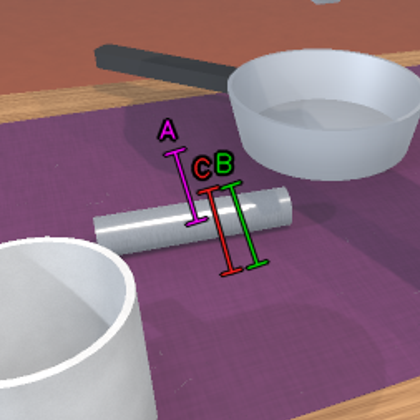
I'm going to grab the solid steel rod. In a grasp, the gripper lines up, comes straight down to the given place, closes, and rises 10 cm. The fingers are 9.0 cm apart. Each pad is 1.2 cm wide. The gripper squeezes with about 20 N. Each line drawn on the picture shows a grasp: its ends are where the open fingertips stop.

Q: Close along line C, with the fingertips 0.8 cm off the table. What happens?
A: It's held firmly, and lifts cleanly.
